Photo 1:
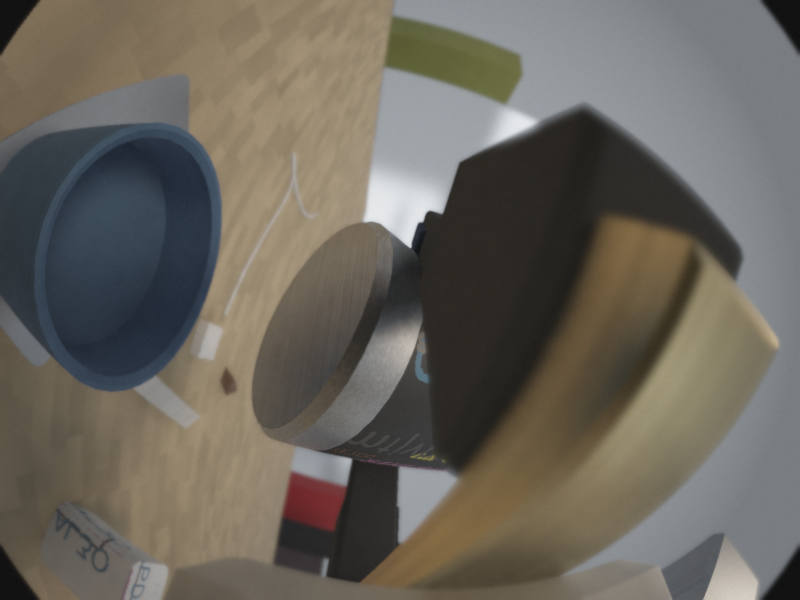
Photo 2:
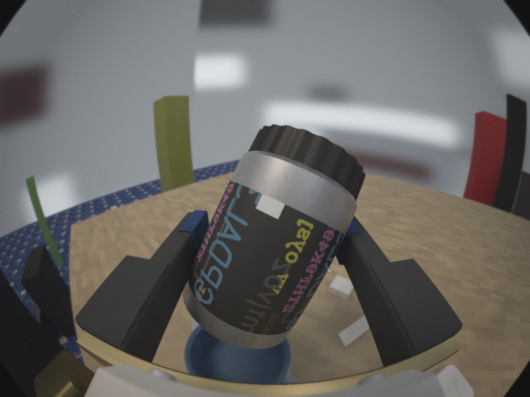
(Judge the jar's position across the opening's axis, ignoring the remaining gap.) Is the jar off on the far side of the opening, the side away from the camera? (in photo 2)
Yes
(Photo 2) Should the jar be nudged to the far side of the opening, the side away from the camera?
No
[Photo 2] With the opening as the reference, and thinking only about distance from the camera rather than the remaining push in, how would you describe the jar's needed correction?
Closer to the camera
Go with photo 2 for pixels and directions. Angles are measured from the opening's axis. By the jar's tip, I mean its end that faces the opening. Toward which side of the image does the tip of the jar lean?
Left
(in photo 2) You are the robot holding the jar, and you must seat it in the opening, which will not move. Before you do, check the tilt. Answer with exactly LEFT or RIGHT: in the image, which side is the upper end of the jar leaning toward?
RIGHT
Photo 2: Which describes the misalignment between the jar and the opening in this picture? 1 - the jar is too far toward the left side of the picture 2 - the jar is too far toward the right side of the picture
2
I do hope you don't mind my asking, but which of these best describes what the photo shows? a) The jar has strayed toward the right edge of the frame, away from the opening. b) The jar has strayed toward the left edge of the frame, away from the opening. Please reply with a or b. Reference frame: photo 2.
a
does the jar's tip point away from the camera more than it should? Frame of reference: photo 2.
no
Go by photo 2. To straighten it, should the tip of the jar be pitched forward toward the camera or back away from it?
The tip should be pitched back away from the camera.
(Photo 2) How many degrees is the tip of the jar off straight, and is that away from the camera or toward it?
14°, toward the camera
